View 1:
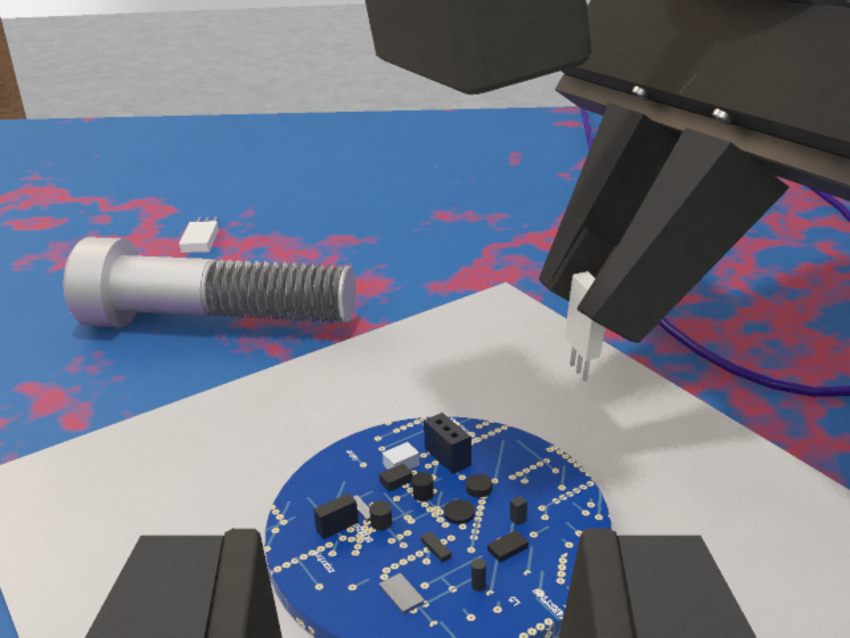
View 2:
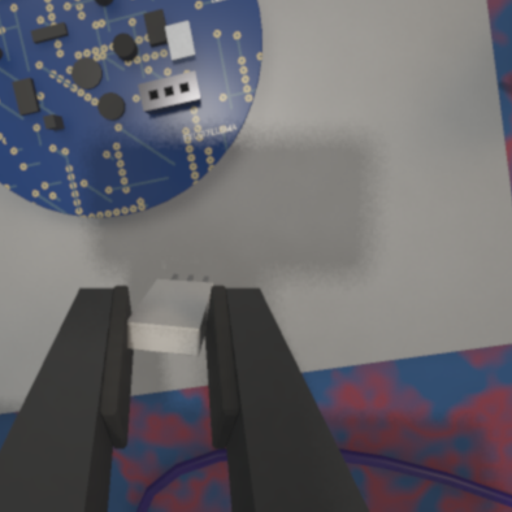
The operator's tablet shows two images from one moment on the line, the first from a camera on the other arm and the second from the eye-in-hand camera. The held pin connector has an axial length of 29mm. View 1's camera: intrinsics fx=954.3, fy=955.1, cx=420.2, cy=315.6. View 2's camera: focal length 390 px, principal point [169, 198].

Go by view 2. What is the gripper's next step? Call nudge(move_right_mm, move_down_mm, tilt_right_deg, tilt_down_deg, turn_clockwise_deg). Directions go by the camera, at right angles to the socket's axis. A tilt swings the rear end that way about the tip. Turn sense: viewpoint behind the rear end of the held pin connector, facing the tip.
nudge(-5.3, -41.6, 6, -1, -12)
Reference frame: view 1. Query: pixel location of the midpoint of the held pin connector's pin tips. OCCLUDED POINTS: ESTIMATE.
[578, 372]
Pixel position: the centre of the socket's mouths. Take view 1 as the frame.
[446, 428]
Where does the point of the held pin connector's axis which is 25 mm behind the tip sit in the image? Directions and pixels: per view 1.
[589, 297]
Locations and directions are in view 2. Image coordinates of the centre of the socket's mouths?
[169, 91]
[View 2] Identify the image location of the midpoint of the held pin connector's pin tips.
[191, 277]
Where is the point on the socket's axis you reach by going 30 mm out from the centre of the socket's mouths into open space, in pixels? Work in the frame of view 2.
[147, 58]
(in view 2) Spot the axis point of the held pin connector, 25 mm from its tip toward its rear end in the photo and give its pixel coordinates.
[167, 327]
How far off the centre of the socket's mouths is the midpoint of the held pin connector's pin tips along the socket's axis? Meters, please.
0.002 m
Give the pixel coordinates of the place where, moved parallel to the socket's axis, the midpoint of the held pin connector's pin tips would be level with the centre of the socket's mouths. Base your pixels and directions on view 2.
[191, 273]
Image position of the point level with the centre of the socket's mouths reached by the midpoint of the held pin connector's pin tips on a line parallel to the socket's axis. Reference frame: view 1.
[577, 379]
